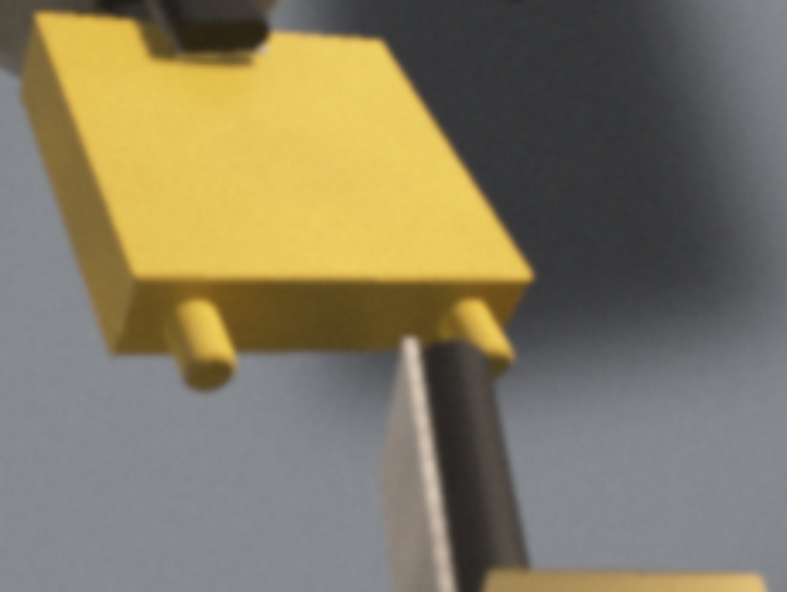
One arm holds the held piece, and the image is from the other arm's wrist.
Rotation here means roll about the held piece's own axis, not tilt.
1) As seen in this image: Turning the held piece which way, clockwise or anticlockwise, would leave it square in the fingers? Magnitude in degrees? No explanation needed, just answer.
anticlockwise, 8°
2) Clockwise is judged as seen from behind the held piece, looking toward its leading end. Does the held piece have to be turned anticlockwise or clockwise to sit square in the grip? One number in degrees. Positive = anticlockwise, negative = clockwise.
-8
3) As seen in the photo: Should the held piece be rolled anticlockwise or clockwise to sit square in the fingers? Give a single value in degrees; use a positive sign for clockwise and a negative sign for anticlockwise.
-8
